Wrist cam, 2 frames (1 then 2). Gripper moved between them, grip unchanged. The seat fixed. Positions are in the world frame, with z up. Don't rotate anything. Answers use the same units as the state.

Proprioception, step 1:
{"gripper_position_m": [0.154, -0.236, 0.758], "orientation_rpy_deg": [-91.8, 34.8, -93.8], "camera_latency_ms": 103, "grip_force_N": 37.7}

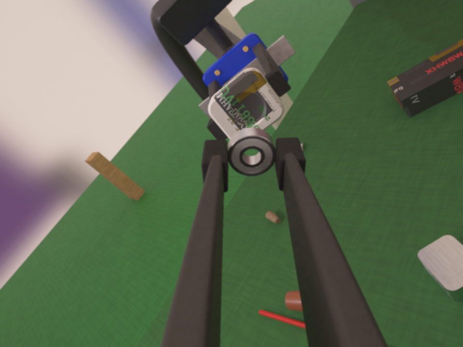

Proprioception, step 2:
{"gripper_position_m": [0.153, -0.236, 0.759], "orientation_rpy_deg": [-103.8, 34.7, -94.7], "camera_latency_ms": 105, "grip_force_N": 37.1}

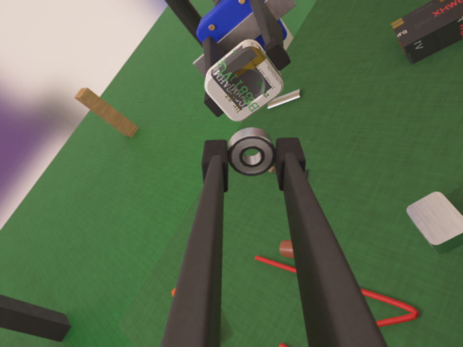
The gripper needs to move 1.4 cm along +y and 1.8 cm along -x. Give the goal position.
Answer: [0.135, -0.222, 0.759]
